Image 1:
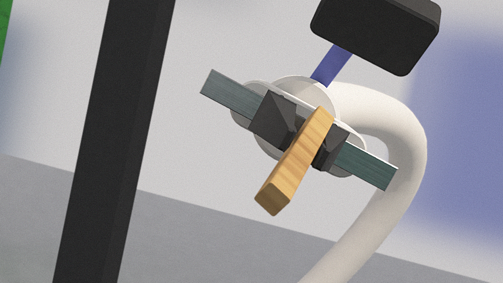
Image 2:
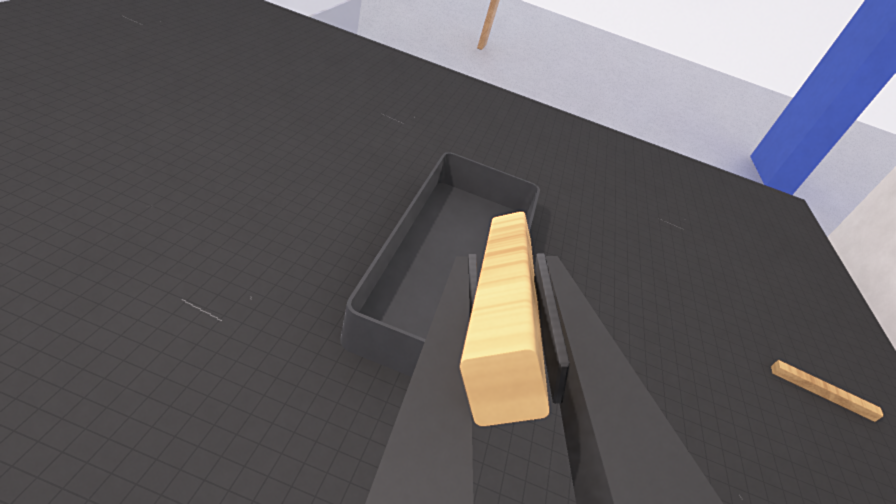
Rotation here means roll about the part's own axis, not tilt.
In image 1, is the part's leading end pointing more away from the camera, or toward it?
Toward

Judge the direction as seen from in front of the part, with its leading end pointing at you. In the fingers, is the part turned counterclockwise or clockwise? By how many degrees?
14° clockwise
